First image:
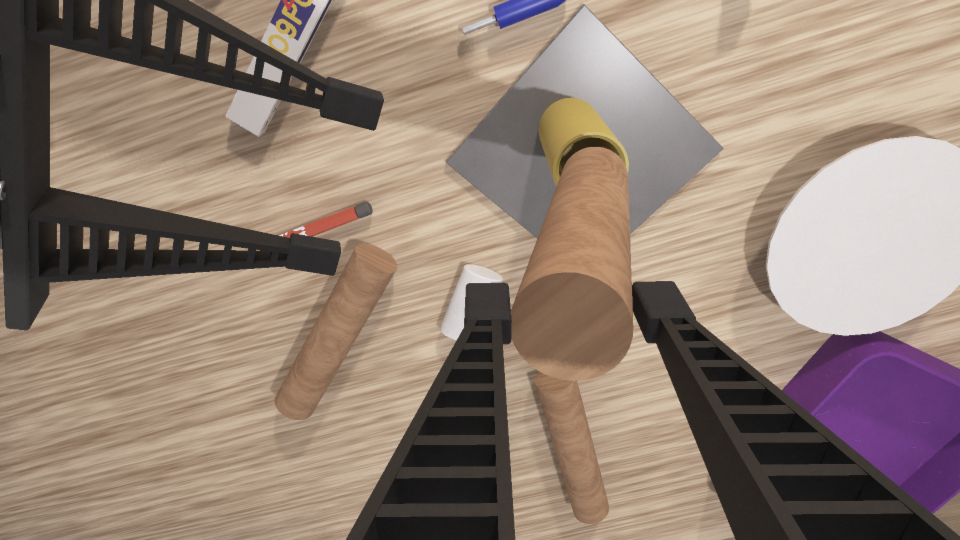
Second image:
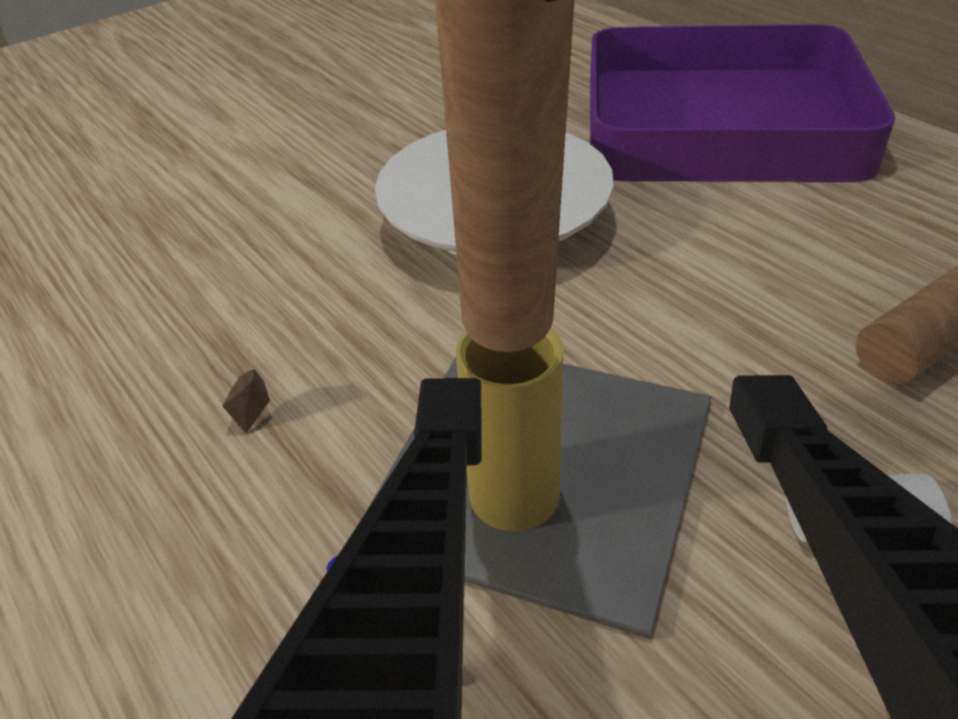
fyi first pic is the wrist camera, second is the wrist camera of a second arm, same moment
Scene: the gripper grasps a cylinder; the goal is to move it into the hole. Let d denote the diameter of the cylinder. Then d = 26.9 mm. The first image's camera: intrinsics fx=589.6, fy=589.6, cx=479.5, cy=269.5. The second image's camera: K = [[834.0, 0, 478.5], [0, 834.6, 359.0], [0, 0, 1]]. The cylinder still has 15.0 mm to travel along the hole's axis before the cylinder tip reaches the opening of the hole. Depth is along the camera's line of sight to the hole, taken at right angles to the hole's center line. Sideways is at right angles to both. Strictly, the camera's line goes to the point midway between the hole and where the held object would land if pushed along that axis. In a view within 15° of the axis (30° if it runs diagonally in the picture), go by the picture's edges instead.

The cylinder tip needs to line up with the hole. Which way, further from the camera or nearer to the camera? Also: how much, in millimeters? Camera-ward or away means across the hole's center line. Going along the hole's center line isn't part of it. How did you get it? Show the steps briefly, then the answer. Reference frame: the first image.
The first image: tip at (594, 179), hole at (590, 169)
The second image: tip at (507, 314), hole at (509, 349)
Let g be the gap along the axis, d the offset away from the first image's camera, and s the offset to the right in the first image
s ≈ -0.6 mm
In the first image it looks 4.3 mm out along the axis: 0.35 g + 0.94 d = 4.3
In the second image it looks 10.3 mm out along the axis: 0.74 g + 0.52 d + 0.42 s = 10.3
Solving: g = 15.0 mm, d = -1.0 mm
Answer: 1.0 mm further

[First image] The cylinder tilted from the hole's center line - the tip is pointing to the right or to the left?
right

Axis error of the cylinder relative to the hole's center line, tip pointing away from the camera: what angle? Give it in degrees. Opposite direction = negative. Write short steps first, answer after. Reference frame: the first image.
Tip at (594, 179)
50 mm back along its center line: (587, 218)
If it were straight, that would be at (619, 228)
The difference has a component of 21.9 px nearer to the camera
At about 2.71 px/mm, that's 21.9 / 2.71 = 8.1 mm
Its tail end leans asin(8.1 / 50) = 9° that way, so its tip points further from the camera
Answer: +9
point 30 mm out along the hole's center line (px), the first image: (603, 193)
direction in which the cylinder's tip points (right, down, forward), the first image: [0.22, -0.40, 0.89]
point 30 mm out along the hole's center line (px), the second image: (506, 270)
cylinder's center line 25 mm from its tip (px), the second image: (507, 257)
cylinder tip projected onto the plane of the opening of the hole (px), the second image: (508, 352)
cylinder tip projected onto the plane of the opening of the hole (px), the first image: (588, 168)
